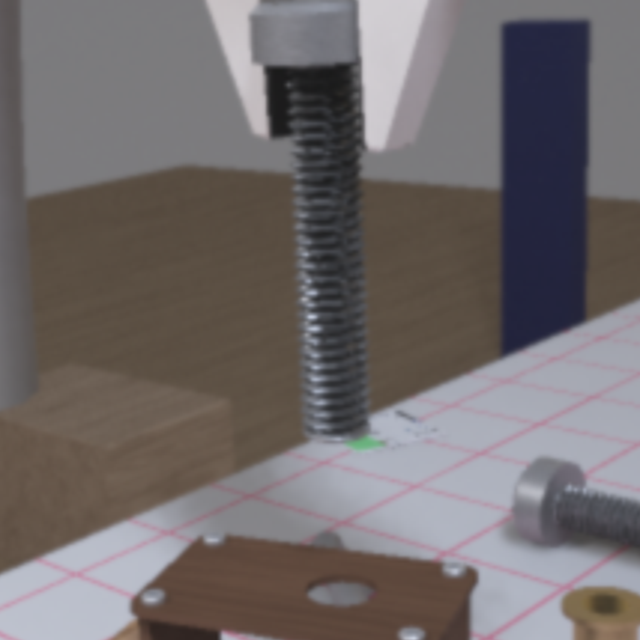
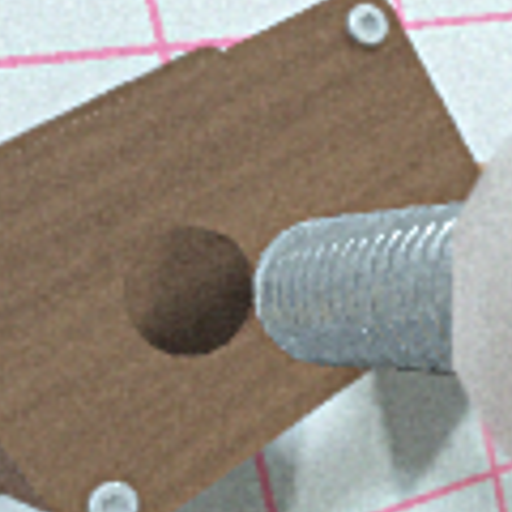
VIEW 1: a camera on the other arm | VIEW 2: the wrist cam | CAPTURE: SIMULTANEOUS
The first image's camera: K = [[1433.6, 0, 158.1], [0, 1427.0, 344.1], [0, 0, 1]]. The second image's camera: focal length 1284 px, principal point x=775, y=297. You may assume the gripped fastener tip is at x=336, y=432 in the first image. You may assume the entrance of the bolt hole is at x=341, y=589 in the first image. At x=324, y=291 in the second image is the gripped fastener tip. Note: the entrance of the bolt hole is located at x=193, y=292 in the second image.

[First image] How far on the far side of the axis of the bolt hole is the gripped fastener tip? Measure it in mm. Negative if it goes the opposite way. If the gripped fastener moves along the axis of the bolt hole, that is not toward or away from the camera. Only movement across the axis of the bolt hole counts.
0

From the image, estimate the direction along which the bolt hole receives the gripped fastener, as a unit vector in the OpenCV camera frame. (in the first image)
[0.06, 0.96, 0.26]

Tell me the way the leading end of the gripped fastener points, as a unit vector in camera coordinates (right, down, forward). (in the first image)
[0.07, 0.96, 0.27]

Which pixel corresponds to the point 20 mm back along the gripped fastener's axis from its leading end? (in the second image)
x=414, y=289

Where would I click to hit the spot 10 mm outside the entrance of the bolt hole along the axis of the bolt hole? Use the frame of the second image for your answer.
x=222, y=292

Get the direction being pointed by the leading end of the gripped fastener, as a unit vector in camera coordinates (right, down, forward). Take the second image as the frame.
[-0.69, 0.00, 0.73]

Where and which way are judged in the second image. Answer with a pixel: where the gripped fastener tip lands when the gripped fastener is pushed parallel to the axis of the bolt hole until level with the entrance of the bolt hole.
x=192, y=292

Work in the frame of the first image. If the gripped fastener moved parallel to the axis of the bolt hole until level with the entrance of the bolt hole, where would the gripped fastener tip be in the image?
x=342, y=589

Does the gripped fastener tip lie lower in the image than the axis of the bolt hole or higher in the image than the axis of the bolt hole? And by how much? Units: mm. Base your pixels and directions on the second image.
0 mm

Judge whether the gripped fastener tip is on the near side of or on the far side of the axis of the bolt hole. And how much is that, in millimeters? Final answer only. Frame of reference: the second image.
0 mm
